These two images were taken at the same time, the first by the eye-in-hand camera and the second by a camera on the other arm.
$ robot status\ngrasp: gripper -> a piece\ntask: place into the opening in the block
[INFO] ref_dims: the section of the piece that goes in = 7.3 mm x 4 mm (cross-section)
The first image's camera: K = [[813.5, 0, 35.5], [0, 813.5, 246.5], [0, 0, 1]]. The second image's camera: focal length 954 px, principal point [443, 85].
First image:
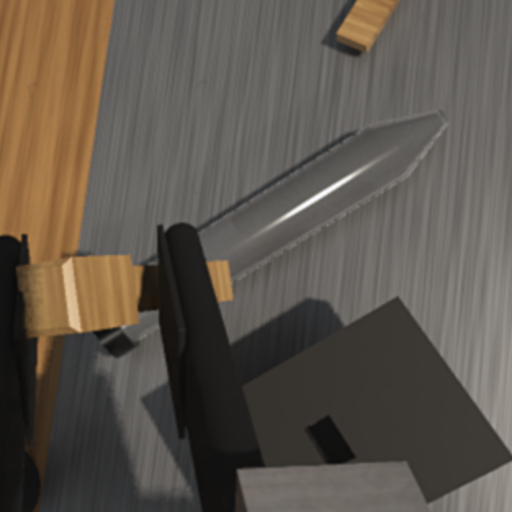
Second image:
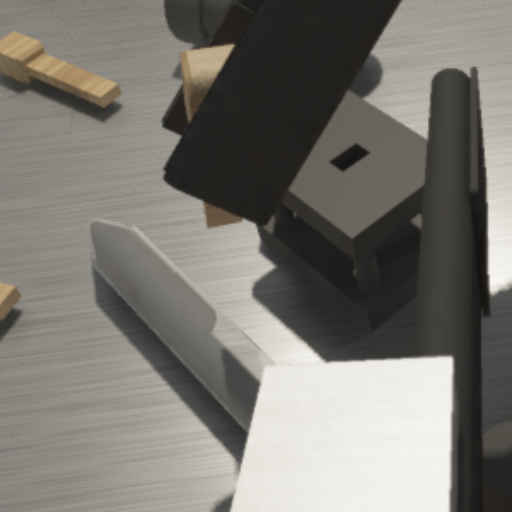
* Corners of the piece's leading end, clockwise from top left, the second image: [204, 211], [239, 205], [242, 221], [207, 228]
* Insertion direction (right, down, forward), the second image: [0.08, 0.78, 0.62]
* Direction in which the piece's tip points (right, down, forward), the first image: [0.65, -0.02, 0.76]
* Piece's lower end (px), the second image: [223, 216]

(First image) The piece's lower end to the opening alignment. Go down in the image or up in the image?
Down

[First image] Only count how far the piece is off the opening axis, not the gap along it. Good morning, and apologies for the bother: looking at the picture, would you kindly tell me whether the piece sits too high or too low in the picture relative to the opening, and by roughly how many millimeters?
Too high, by 29 mm
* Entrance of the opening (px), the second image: [349, 157]

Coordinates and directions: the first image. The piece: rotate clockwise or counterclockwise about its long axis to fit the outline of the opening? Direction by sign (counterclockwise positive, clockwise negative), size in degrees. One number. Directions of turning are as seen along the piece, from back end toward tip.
27

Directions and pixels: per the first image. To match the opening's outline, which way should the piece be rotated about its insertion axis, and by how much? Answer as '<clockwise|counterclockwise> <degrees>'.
counterclockwise 27

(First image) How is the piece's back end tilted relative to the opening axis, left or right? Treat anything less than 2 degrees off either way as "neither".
Left

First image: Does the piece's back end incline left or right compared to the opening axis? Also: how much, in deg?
Left, 18 degrees
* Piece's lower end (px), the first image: [221, 281]
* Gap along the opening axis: 7 mm
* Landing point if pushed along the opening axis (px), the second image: [231, 240]
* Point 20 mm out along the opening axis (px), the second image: [336, 90]
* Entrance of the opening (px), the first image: [329, 442]
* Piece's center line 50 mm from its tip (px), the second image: [215, 74]

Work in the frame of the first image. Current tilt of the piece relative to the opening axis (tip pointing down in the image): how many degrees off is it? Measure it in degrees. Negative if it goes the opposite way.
-9
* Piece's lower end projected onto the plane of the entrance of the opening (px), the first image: [227, 286]
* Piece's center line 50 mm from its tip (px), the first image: [51, 298]
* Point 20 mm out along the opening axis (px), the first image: [321, 448]
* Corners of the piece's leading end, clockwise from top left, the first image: [208, 263], [228, 260], [233, 299], [214, 301]

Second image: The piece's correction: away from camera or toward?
Away from the camera.
